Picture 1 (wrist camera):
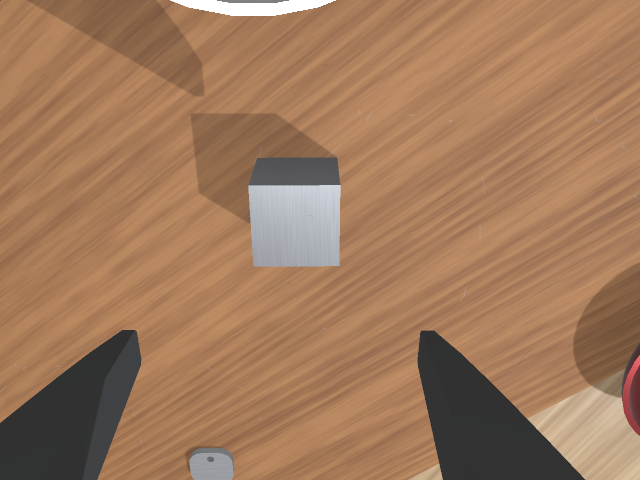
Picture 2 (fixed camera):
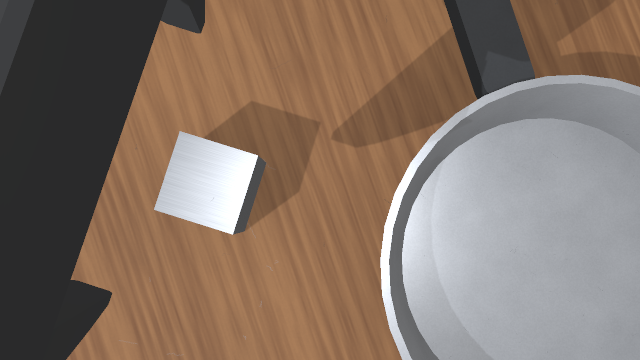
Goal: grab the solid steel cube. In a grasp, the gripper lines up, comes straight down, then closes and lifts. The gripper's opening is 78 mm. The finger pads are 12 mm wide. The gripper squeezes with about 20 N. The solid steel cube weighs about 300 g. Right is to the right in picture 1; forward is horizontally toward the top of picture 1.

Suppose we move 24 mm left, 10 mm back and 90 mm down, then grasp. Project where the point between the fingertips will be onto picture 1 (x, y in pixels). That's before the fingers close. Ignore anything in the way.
[237, 238]

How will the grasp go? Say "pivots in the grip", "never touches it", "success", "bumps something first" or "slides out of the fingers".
bumps something first

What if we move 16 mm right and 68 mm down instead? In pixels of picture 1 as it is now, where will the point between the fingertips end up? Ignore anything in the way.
[331, 239]

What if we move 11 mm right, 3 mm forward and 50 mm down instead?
[319, 254]

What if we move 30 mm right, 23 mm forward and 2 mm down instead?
[391, 271]

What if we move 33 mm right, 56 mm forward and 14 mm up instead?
[423, 171]

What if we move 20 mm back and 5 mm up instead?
[280, 412]

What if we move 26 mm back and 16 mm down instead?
[284, 380]
